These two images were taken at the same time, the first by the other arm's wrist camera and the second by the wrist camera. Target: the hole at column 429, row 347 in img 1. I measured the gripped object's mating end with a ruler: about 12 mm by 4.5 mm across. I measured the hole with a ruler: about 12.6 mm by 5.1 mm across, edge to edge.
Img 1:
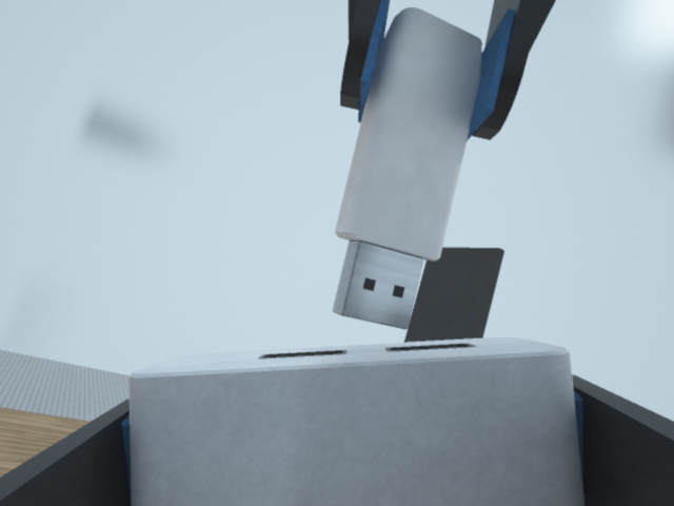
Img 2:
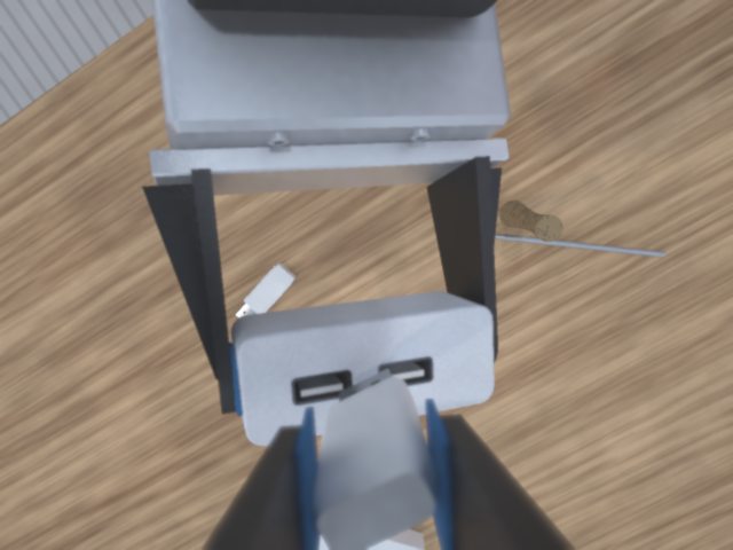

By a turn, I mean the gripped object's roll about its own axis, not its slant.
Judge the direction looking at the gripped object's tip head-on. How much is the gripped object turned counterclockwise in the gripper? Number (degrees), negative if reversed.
-23

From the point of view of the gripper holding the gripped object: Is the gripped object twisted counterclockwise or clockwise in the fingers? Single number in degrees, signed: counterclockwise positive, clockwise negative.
23
